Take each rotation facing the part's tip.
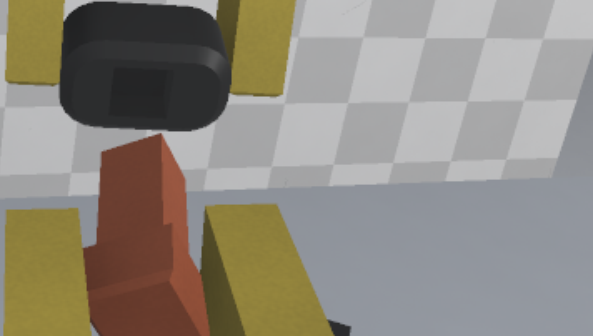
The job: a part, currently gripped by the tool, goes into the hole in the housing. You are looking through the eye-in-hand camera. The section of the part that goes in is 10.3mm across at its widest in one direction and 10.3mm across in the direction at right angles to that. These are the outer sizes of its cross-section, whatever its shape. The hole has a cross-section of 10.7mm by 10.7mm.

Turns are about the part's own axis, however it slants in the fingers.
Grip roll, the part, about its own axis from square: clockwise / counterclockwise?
Clockwise
